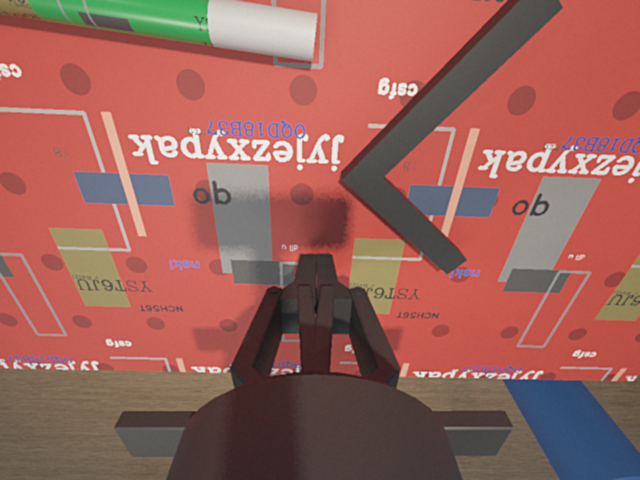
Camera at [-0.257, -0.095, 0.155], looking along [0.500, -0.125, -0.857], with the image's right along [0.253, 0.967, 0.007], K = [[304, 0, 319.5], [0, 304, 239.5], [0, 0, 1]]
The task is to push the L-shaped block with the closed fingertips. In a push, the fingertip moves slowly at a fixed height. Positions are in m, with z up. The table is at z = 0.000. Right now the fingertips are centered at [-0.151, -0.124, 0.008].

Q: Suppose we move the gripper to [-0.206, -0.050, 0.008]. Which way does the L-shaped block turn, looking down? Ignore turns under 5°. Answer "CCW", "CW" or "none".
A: none

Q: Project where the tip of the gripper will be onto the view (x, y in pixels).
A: [436, 149]
